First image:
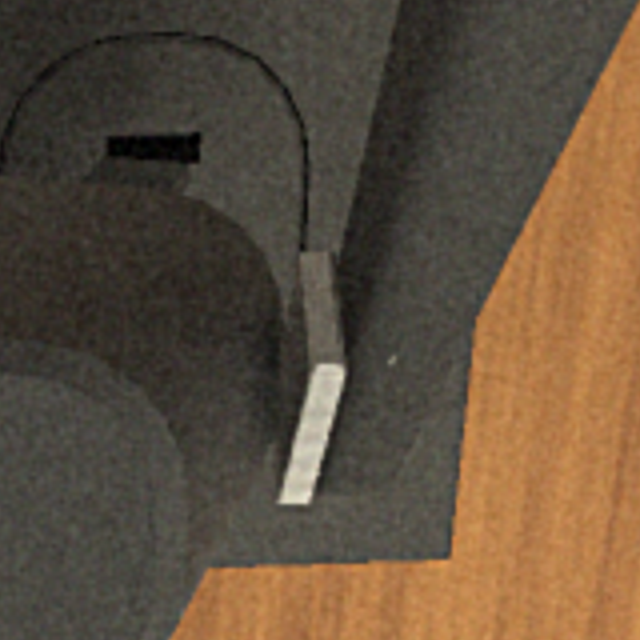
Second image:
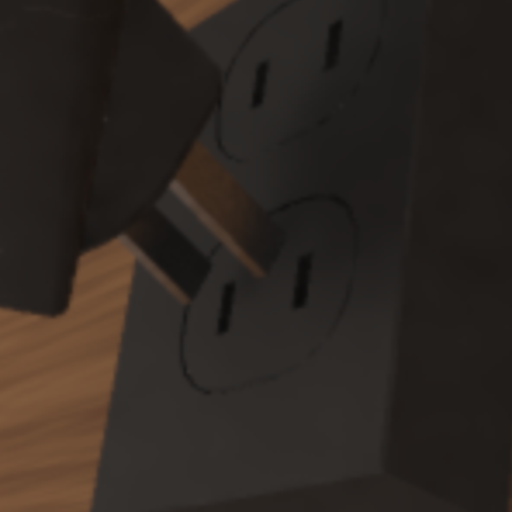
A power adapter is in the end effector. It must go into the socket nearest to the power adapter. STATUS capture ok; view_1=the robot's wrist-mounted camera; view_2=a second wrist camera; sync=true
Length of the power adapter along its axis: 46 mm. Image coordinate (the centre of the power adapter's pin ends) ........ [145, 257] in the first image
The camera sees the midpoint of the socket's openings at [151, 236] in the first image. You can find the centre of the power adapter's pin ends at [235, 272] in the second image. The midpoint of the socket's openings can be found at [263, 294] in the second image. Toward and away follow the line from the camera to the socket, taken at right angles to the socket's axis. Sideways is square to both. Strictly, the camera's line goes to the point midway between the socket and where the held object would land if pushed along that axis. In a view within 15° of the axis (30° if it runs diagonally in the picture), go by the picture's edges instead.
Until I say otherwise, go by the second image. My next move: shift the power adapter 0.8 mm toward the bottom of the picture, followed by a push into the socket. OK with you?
Not yet. Tilt the power adapter's back end 16° toward the bottom of the picture and 11° nearer to the camera, pivoting on its leading end. Then make that move, and guide it straight in.
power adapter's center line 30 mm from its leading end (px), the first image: [25, 418]
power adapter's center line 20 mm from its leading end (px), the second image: [119, 153]
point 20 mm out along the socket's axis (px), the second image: [133, 225]
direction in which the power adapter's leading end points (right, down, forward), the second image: [0.70, 0.62, 0.36]
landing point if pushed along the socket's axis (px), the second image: [264, 288]
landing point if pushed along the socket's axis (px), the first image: [139, 236]
